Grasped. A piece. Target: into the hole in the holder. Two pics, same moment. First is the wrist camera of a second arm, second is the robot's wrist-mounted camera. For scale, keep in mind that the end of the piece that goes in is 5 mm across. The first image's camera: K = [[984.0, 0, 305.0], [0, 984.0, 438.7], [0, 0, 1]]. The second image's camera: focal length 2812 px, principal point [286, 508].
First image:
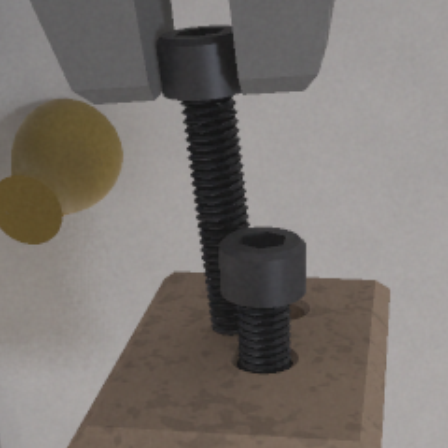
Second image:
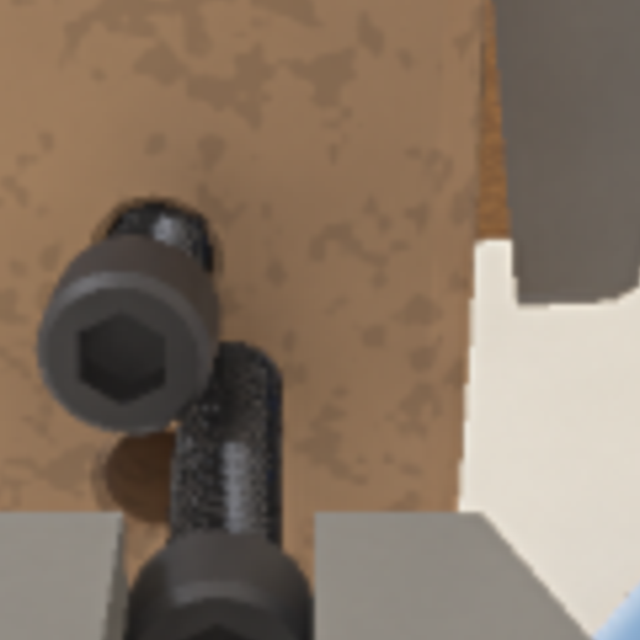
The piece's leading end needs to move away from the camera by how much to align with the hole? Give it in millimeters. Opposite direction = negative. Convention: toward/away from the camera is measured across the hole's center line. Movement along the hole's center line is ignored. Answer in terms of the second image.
6.2
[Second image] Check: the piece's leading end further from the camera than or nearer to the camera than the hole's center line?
Nearer
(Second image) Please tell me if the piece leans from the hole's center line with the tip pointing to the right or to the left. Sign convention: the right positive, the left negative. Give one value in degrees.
-5
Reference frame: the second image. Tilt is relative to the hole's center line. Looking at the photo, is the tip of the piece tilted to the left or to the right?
To the left.
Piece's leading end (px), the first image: [236, 325]
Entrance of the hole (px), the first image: [279, 308]
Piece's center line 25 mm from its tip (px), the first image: [203, 62]
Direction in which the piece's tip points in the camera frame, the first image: [0.08, 0.85, 0.51]
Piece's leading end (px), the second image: [231, 385]
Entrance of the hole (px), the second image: [156, 481]
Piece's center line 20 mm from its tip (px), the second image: [222, 582]
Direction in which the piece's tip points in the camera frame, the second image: [0.00, -0.45, 0.89]
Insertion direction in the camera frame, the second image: [0.09, -0.44, 0.89]
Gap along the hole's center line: 0.3 mm
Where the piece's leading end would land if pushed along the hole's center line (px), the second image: [232, 382]
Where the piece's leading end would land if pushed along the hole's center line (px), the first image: [236, 328]
